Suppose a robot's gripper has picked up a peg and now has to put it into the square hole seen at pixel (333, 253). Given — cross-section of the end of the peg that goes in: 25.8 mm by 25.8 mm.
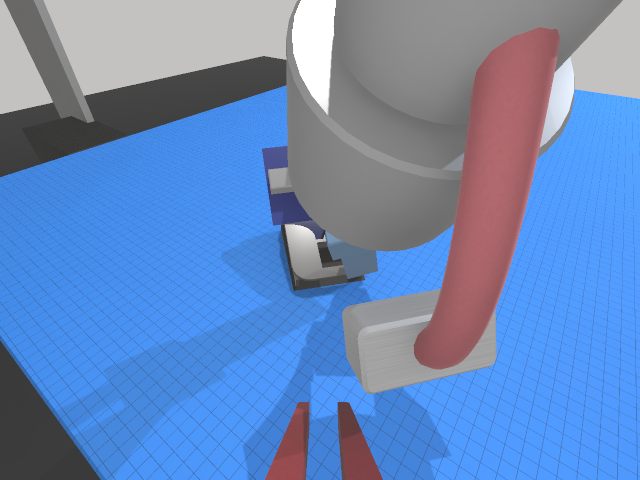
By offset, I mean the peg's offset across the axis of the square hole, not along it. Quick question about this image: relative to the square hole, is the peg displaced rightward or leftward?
It's displaced rightward.
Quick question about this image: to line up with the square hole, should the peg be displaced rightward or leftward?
It should be displaced leftward.
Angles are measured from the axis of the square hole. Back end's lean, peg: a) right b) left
b
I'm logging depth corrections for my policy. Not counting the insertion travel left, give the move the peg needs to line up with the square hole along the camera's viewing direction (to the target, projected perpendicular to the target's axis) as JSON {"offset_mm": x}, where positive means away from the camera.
{"offset_mm": 8.9}
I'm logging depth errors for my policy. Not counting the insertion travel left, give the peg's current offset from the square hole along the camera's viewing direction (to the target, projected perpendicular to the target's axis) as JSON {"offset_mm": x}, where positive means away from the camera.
{"offset_mm": -8.9}
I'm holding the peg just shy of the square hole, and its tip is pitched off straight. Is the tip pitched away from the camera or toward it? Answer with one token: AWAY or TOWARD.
AWAY
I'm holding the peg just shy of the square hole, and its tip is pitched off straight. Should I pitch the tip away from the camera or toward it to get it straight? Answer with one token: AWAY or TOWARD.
TOWARD
